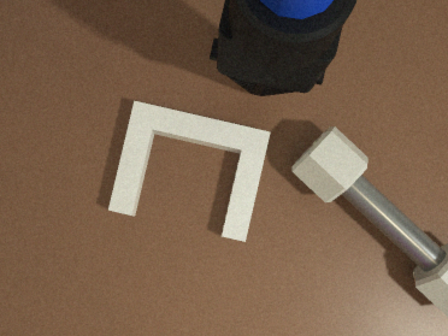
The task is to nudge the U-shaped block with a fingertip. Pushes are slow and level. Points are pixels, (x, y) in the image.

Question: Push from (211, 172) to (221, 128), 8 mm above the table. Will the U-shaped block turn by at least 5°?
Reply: Yes.
